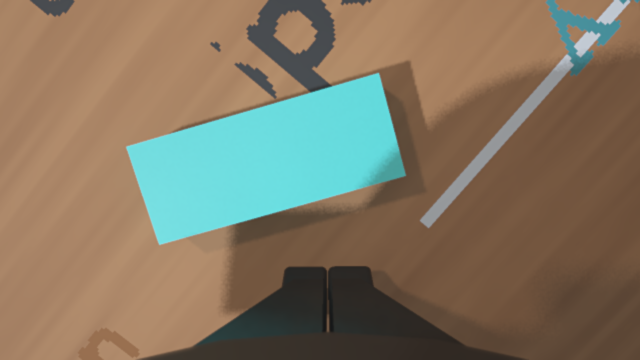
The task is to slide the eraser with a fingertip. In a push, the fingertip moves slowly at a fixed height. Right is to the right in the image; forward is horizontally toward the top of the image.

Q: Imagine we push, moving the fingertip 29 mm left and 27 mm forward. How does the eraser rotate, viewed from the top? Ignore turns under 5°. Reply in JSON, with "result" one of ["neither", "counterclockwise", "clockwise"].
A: {"result": "clockwise"}

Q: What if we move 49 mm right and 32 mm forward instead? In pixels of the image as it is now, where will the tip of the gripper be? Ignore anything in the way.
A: (557, 152)

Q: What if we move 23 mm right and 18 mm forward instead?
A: (432, 217)

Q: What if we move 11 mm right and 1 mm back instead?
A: (376, 301)
